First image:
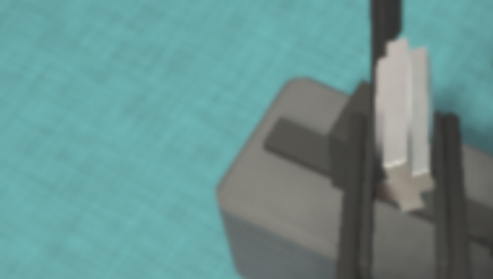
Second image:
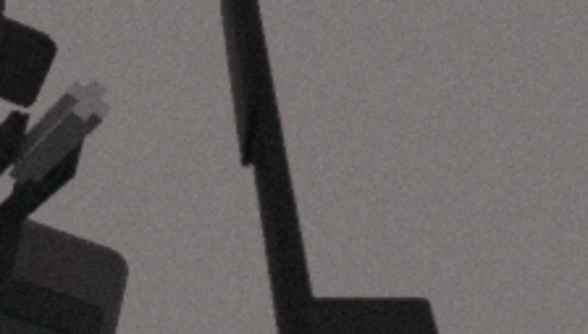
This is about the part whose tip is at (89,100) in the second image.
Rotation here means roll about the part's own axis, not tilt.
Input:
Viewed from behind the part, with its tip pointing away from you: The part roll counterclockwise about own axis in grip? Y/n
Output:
yes
